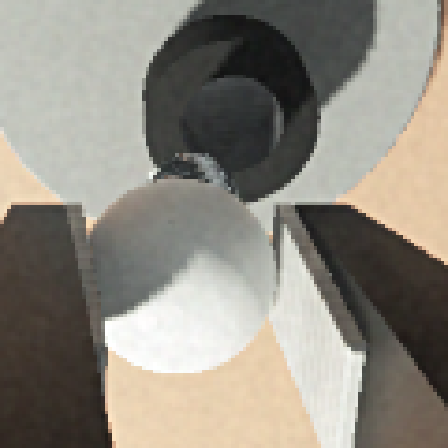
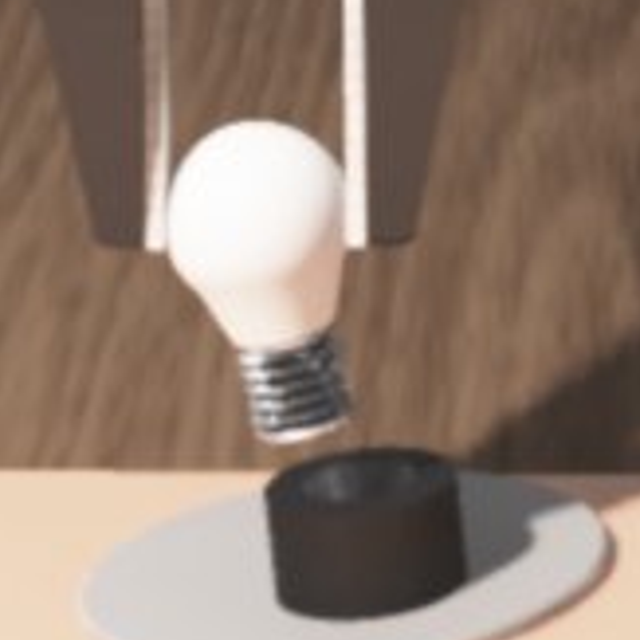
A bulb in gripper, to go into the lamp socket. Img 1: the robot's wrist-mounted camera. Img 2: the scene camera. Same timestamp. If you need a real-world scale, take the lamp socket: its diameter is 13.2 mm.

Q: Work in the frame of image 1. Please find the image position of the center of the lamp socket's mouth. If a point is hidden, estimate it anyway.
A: [231, 124]

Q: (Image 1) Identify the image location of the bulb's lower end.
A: [192, 194]

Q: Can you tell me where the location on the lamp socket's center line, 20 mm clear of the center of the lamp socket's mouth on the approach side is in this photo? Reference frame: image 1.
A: [243, 180]

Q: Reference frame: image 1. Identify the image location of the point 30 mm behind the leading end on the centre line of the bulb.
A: [173, 292]

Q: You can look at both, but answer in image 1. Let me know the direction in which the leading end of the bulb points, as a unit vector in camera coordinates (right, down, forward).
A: [0.20, -0.40, 0.89]

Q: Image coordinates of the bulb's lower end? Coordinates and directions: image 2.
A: [305, 424]

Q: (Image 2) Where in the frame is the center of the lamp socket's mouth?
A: [360, 480]

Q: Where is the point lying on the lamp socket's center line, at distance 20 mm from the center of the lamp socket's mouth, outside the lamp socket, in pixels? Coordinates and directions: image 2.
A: [342, 318]

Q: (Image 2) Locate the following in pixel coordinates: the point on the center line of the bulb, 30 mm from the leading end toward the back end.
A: [249, 180]

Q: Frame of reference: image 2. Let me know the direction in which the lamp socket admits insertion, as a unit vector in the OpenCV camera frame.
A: [0.09, 0.98, 0.20]

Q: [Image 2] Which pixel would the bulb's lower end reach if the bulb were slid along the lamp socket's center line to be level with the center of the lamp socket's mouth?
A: [314, 503]

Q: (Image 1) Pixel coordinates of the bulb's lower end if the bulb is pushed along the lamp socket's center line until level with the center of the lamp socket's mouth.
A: [188, 167]

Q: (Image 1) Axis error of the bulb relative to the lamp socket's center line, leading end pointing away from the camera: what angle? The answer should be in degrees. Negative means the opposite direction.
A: 2

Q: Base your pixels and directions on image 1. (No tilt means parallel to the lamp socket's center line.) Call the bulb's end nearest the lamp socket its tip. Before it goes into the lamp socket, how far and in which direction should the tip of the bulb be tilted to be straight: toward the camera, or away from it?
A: 2° toward the camera

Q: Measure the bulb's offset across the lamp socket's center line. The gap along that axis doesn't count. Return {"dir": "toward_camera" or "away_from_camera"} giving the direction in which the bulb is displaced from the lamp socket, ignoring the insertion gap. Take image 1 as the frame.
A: {"dir": "away_from_camera"}

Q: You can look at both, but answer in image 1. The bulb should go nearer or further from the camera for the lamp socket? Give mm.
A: Nearer, 4.9 mm.

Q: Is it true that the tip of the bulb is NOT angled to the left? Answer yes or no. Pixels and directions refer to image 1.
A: yes

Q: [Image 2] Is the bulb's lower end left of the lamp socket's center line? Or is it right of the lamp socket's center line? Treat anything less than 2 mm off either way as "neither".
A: left

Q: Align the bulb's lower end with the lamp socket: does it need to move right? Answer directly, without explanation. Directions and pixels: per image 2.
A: yes

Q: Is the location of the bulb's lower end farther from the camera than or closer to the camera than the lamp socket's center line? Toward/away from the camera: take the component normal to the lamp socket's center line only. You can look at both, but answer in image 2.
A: closer

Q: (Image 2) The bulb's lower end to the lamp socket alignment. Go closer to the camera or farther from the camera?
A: farther
